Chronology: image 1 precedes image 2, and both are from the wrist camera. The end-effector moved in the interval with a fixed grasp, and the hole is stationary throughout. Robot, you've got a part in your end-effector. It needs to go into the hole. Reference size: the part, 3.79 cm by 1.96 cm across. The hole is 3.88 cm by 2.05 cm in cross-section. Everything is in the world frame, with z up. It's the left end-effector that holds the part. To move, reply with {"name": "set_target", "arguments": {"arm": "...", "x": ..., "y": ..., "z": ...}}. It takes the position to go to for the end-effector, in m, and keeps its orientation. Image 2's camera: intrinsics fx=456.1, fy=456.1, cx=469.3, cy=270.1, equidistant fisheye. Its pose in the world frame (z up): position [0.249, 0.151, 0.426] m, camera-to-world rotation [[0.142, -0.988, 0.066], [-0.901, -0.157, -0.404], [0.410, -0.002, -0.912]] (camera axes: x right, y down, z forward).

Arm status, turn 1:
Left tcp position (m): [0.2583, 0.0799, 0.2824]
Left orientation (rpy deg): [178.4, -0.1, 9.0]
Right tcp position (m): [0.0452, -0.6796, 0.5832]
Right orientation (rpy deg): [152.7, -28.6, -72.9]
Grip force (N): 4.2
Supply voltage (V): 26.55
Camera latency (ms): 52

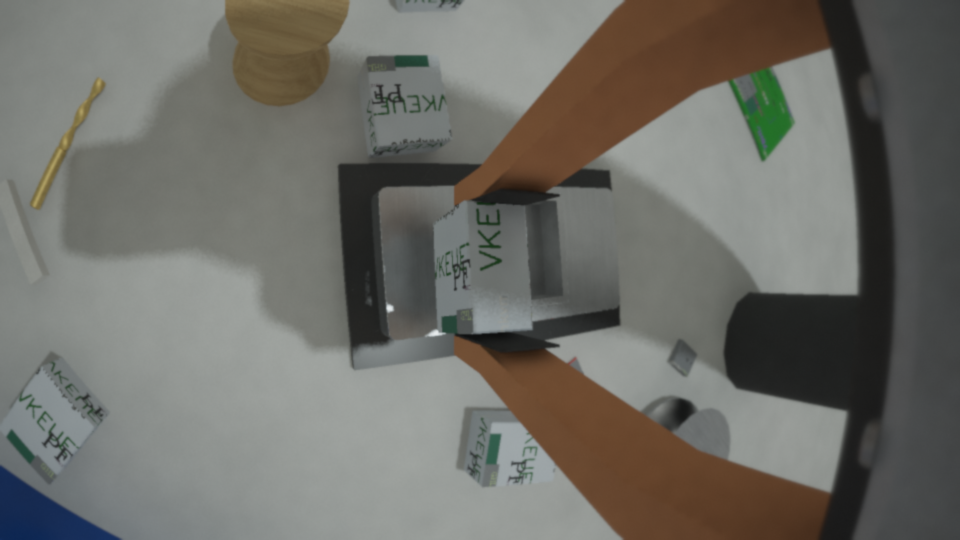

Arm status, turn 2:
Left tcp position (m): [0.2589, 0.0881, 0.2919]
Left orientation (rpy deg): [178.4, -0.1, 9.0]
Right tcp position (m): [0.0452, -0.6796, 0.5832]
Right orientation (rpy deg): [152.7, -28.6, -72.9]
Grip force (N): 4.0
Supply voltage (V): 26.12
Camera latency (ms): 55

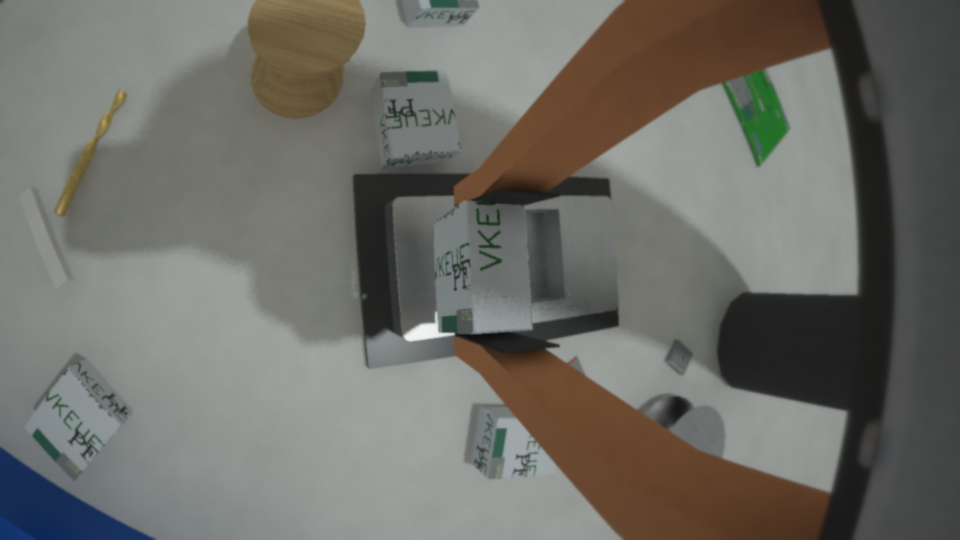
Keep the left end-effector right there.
{"name": "set_target", "arguments": {"arm": "left", "x": 0.2589, "y": 0.0881, "z": 0.2919}}

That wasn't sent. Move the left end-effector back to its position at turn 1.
{"name": "set_target", "arguments": {"arm": "left", "x": 0.2583, "y": 0.0799, "z": 0.2824}}

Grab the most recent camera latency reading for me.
55 ms
